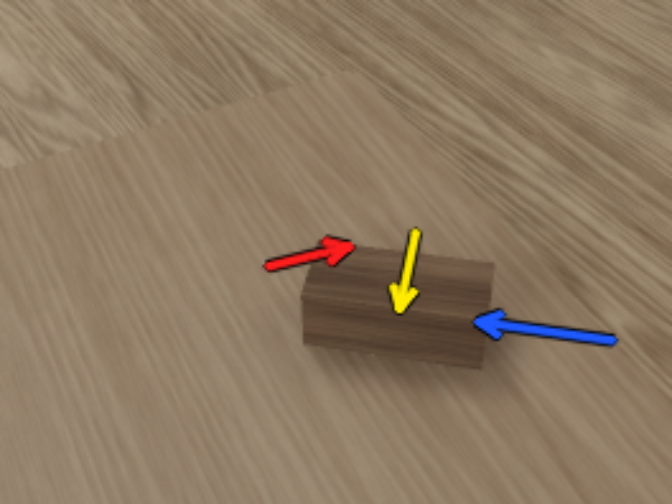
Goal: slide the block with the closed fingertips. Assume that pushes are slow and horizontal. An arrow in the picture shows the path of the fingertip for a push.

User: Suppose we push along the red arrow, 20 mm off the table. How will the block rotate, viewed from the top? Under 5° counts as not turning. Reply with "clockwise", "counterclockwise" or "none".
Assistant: clockwise
